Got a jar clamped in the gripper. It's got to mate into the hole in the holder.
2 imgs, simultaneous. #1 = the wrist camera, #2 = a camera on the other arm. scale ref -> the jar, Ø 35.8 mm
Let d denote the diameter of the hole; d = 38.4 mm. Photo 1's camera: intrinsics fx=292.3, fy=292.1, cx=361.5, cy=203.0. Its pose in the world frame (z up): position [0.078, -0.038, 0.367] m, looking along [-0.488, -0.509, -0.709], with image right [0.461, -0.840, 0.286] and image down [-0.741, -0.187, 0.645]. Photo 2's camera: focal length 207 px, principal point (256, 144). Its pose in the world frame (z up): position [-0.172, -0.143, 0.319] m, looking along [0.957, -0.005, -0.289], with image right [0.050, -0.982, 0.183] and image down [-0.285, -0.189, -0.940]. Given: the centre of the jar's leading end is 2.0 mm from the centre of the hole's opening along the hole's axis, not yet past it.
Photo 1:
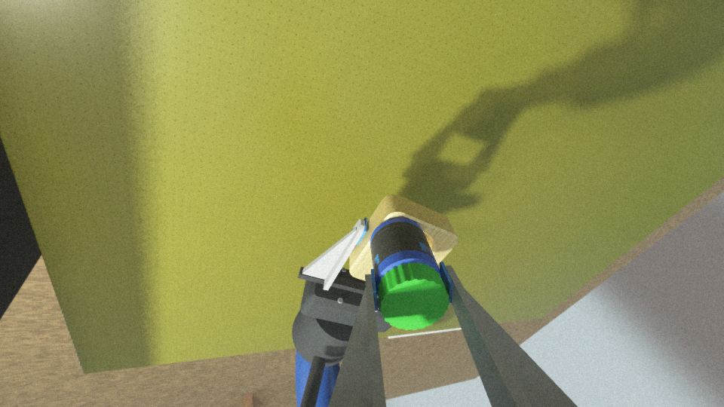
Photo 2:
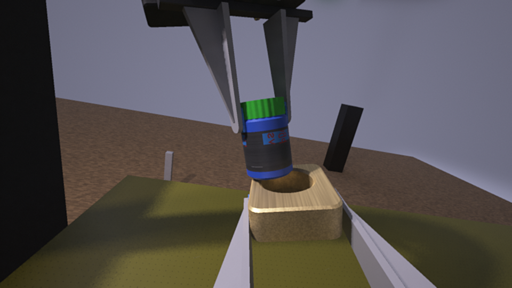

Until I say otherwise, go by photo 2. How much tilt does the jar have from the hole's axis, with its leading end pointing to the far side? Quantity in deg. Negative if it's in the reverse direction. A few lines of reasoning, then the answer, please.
If it were straight, the jar would be seen about 66° from end-on
It's seen about 72° from end-on
Its tail end leans 72 - 66 = 6° to the far side, so its leading end points to the near side
Answer: -6
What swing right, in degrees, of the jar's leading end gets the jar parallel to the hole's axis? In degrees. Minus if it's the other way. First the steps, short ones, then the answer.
Leading end at (270, 172)
50 mm back along its center line: (261, 108)
If it were straight, that would be at (264, 108)
The difference has a component of 3.6 px left
At about 1.37 px/mm, that's 3.6 / 1.37 = 2.6 mm
Its tail end leans asin(2.6 / 50) = 3° that way, so its leading end points right
Answer: -3
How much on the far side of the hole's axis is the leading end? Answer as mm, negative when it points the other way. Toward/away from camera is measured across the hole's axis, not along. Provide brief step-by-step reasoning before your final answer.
Photo 2: leading end at (270, 172), hole at (286, 178)
Photo 1: leading end at (396, 240), hole at (404, 252)
Let g be the gap along the axis, d the offset away from photo 2's camera, and s the offset to the right in photo 2
s ≈ -12.1 mm
In photo 2 it looks 5.2 mm out along the axis: 0.9 g + 0.43 d + 0.02 s = 5.2
In photo 1 it looks -8.8 mm out along the axis: 0.71 g - 0.52 d + 0.49 s = -8.8
Solving: g = 2.1 mm, d = 8.3 mm
Answer: 8.3
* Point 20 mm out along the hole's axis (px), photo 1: (410, 274)
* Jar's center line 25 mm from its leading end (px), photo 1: (403, 264)
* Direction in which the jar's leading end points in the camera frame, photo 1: [-0.05, -0.46, 0.89]
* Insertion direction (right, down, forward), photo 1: [-0.05, -0.56, 0.83]
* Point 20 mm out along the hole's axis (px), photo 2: (285, 153)
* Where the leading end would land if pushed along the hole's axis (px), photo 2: (270, 174)
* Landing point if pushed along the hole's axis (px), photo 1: (396, 238)
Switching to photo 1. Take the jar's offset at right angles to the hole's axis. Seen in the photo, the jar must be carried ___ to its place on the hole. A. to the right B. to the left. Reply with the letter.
A
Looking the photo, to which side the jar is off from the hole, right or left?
Left
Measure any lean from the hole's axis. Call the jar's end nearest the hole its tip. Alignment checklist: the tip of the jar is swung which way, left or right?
left
